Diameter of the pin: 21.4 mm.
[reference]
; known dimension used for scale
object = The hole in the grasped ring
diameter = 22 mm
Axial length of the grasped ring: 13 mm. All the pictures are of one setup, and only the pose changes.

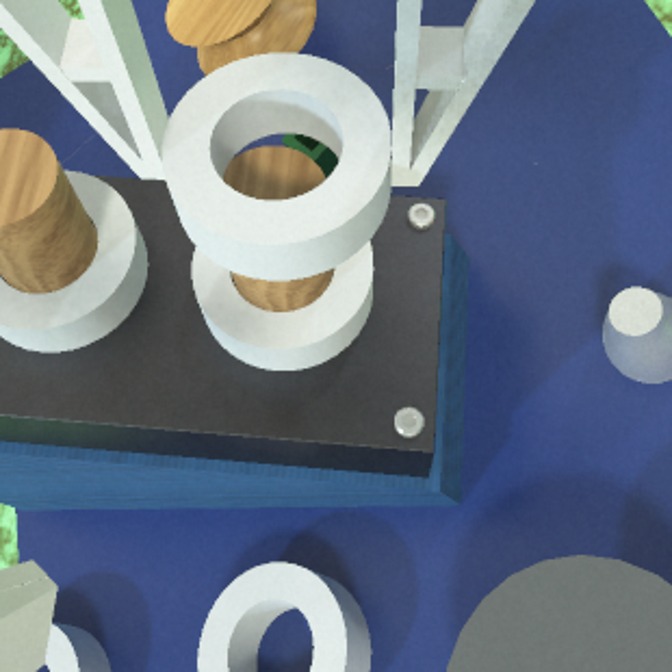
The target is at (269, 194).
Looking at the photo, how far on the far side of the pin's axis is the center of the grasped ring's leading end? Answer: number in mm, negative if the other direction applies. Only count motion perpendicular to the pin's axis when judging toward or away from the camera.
-2
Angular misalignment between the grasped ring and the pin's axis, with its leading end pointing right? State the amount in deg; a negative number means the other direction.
0
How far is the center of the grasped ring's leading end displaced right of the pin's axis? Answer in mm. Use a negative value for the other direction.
3
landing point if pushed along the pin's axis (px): (285, 199)

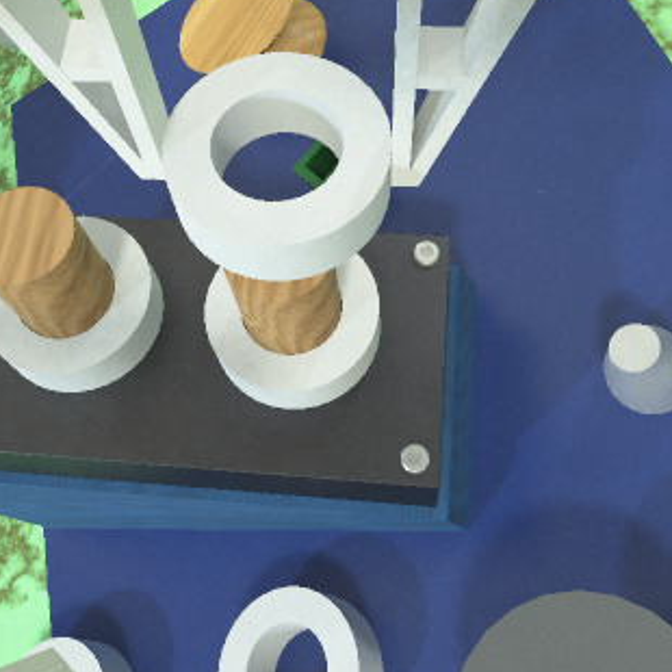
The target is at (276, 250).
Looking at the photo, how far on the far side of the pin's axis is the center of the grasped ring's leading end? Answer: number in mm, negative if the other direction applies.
4
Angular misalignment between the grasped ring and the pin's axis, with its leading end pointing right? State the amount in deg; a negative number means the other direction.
-2
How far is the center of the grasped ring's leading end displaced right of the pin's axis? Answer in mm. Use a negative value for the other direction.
4
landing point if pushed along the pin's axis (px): (292, 226)

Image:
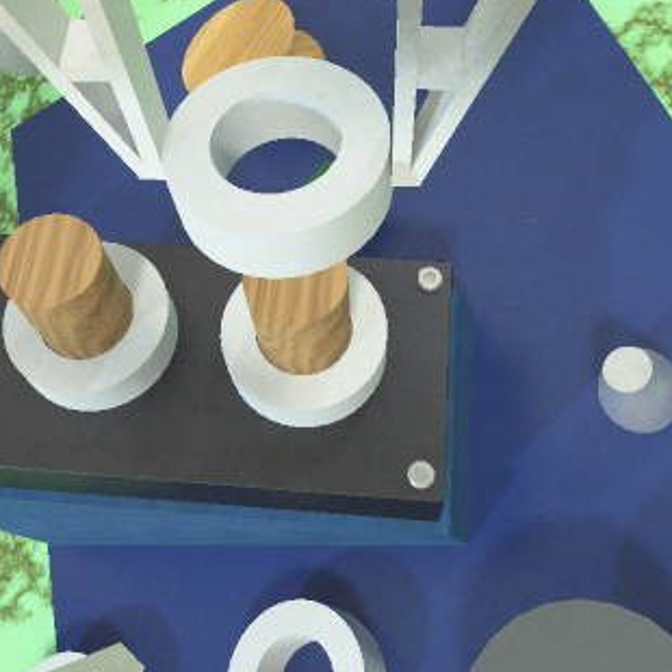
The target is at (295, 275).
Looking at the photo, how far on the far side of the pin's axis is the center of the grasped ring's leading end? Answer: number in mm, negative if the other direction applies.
4
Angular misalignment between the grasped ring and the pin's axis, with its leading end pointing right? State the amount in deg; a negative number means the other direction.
2
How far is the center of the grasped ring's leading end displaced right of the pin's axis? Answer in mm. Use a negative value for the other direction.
1
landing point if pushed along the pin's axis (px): (296, 258)

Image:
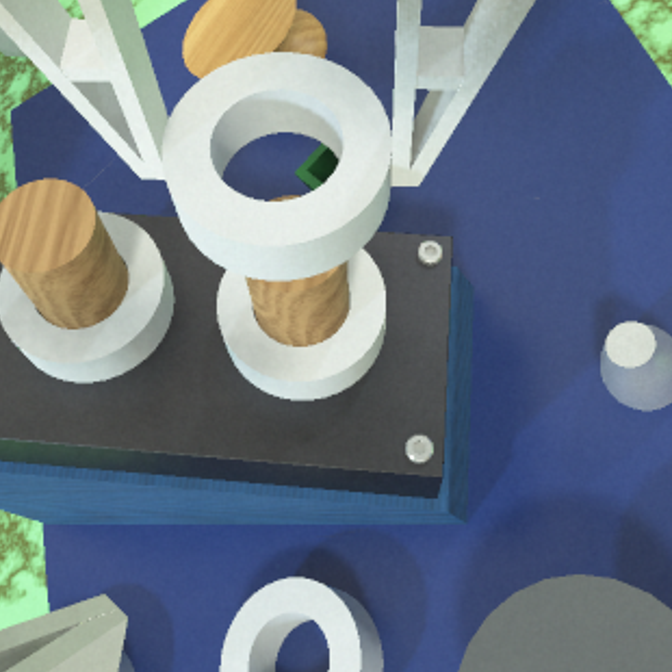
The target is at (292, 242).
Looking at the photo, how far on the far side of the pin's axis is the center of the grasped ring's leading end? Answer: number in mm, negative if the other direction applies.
0
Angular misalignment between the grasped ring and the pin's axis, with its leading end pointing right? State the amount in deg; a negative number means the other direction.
0
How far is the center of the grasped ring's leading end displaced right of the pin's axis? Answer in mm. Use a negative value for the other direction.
0
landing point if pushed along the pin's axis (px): (292, 242)

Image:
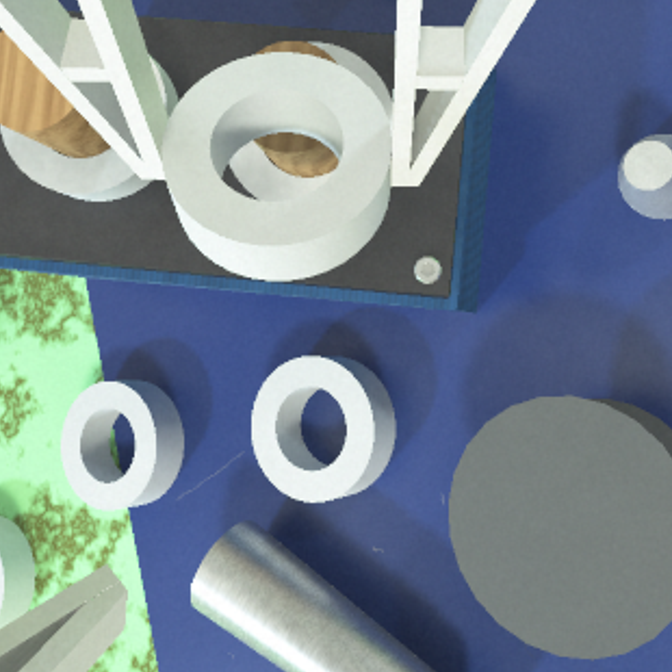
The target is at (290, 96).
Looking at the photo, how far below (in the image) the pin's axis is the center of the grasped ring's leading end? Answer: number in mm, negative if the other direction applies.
18
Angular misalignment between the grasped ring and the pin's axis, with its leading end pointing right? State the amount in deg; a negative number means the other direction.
-3
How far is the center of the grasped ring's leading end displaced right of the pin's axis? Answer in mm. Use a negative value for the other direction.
0
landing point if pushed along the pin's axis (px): (289, 190)

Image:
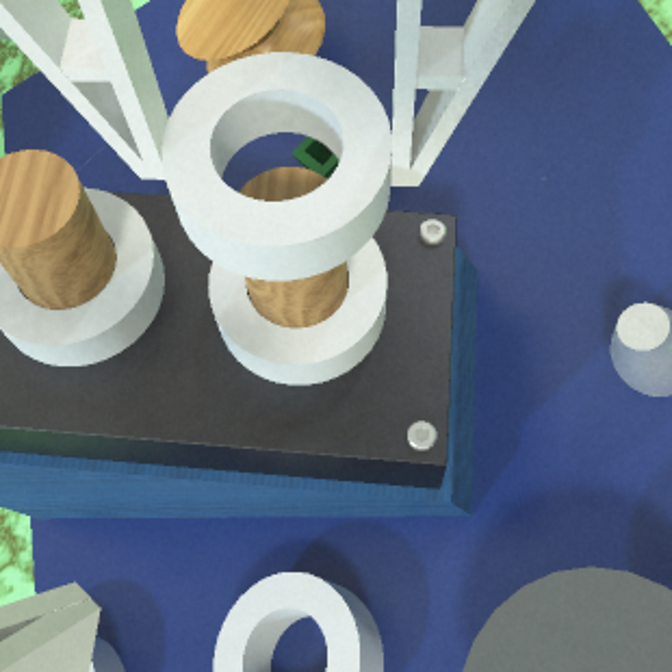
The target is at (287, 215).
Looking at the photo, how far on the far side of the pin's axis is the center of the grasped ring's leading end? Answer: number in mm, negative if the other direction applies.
0
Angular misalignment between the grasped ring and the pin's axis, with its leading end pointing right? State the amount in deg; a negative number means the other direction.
0
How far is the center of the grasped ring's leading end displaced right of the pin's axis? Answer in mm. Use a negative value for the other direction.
0
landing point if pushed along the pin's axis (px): (287, 213)

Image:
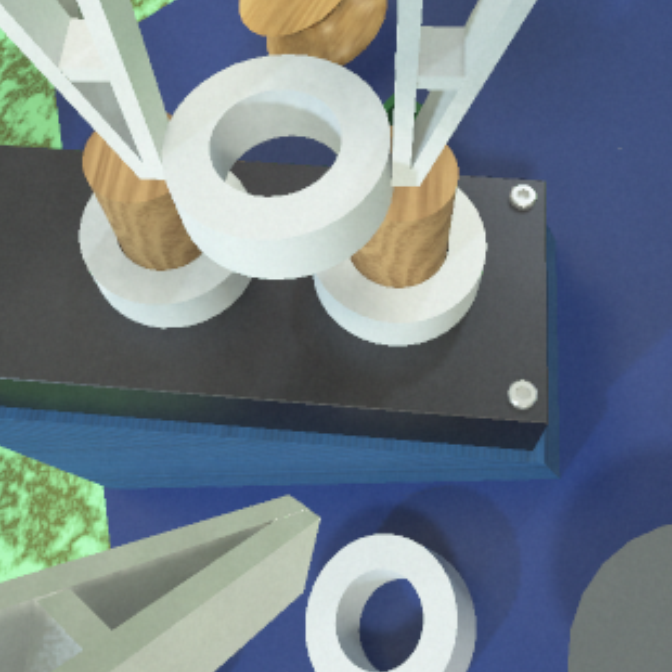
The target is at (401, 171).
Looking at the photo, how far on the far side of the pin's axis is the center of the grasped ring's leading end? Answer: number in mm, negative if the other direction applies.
-7
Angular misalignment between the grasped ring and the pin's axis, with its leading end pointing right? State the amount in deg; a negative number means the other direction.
3
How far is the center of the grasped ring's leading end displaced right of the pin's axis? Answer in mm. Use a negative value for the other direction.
-21
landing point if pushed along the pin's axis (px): (289, 211)

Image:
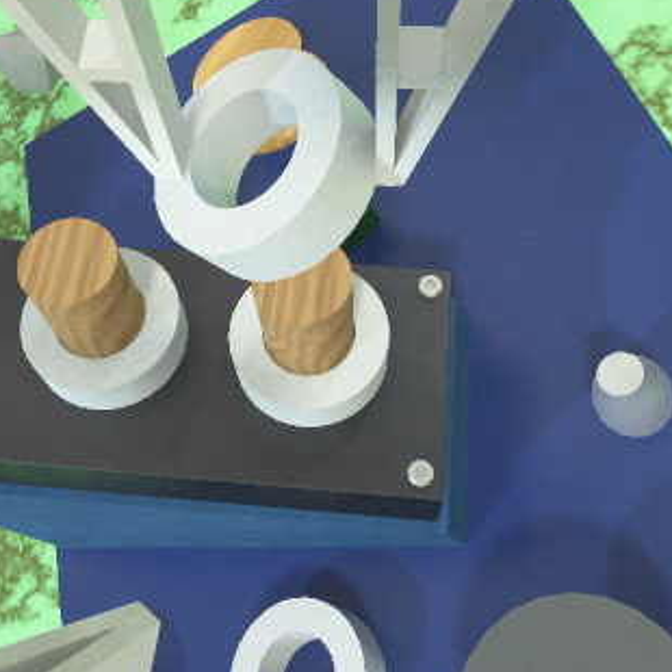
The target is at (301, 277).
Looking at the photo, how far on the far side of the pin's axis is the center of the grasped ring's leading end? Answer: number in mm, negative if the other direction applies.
0
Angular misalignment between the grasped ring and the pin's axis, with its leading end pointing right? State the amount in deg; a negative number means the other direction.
30
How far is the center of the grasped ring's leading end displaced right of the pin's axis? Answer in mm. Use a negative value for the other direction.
0
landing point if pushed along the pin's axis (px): (300, 278)
